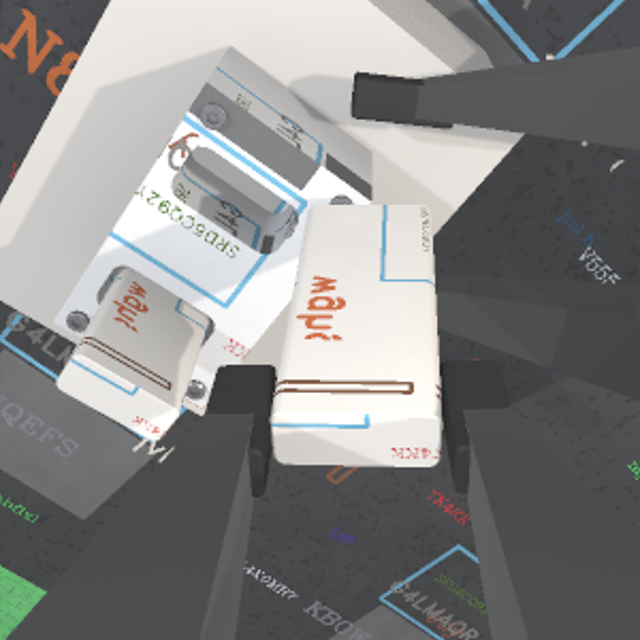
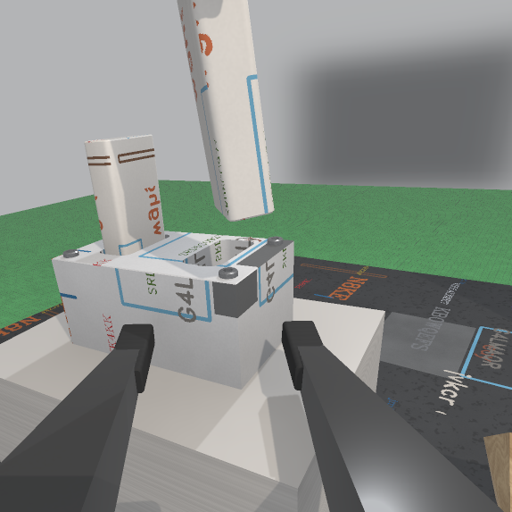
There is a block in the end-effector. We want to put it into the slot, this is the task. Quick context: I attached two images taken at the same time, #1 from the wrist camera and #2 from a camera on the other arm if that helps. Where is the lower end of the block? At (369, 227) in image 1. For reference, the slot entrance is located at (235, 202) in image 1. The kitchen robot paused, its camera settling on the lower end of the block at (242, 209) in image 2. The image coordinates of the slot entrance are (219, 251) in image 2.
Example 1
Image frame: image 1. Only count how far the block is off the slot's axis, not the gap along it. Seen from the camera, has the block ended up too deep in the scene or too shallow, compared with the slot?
Too shallow
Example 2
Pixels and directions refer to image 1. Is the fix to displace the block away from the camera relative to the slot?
Yes
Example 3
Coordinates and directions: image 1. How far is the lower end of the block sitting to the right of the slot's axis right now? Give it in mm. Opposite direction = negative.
32.4
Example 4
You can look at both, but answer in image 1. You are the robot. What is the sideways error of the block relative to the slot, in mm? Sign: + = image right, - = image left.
+32.4 mm
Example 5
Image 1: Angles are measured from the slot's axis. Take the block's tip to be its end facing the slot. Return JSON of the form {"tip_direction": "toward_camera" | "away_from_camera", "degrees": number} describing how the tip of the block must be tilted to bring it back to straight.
{"tip_direction": "away_from_camera", "degrees": 7}
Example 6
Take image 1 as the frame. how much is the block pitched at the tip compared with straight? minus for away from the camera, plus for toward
+7°
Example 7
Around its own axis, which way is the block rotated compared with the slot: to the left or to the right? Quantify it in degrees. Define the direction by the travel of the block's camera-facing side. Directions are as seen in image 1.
left, 38 degrees
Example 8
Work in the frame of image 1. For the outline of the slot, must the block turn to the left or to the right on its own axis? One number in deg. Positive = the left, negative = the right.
-38
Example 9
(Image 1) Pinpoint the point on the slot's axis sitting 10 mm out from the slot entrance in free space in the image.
(229, 218)
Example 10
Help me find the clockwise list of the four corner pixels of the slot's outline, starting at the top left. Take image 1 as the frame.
(198, 140), (305, 214), (269, 260), (165, 190)
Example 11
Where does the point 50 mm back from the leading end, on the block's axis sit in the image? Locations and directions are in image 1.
(360, 370)
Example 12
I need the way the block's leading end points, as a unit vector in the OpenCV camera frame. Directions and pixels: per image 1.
[0.06, -0.64, 0.77]
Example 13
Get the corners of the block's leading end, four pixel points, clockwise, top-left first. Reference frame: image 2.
(215, 206), (251, 198), (274, 212), (231, 222)
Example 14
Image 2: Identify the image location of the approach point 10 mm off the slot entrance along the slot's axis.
(218, 224)
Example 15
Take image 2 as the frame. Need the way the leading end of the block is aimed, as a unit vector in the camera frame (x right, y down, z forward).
[0.19, 0.89, 0.42]
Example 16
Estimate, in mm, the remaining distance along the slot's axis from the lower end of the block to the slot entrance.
21.6 mm
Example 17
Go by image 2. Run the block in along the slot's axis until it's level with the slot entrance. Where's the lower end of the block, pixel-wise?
(245, 281)
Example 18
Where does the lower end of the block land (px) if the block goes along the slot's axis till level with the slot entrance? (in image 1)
(369, 191)
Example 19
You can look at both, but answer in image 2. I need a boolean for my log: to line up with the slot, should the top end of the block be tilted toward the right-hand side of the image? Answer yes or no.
yes
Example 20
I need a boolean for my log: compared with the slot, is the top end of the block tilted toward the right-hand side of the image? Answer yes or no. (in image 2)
no
